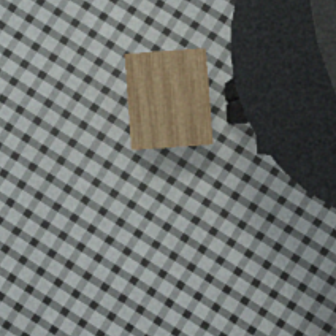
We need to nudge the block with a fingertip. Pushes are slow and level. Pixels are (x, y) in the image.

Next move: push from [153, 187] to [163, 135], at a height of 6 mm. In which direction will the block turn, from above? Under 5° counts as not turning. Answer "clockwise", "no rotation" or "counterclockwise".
no rotation
